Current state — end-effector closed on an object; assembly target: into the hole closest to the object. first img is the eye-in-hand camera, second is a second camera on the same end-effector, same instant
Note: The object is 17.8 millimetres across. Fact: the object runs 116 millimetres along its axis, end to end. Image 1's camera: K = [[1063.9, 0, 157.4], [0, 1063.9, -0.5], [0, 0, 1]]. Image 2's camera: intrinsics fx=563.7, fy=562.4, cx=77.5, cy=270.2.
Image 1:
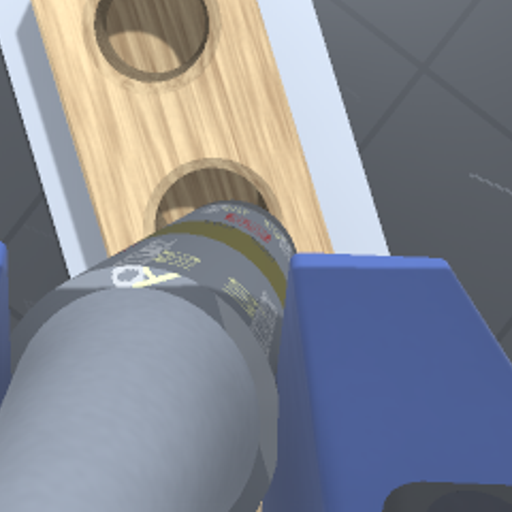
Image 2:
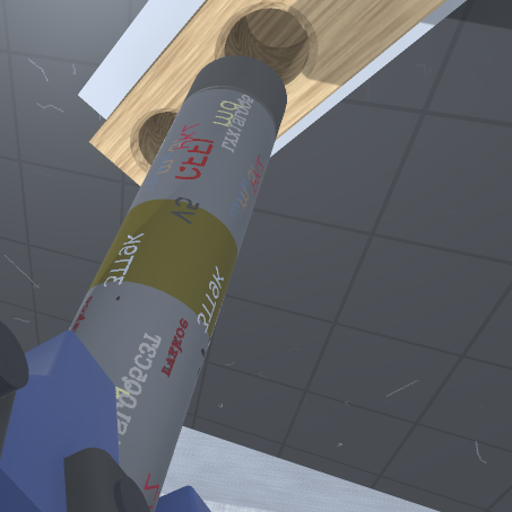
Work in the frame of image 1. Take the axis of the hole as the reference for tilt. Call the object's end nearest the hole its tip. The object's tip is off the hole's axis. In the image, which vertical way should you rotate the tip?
Up
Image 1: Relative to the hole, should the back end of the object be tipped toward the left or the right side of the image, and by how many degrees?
Toward the right side, 7 degrees
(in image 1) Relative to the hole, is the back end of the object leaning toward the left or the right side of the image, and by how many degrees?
Toward the left side, 7 degrees
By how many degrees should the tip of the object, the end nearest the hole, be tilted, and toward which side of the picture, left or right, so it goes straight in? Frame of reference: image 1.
7° to the left
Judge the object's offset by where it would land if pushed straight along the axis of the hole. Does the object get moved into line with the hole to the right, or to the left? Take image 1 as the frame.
left
